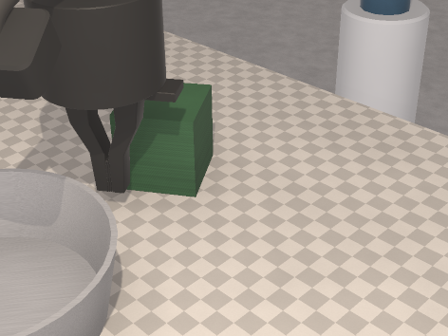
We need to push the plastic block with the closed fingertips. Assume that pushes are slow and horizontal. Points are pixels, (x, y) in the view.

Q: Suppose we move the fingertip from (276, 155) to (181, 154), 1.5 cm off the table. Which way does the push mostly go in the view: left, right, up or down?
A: left

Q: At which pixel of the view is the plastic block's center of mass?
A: (164, 136)

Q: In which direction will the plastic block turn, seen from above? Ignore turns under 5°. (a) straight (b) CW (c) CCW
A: a
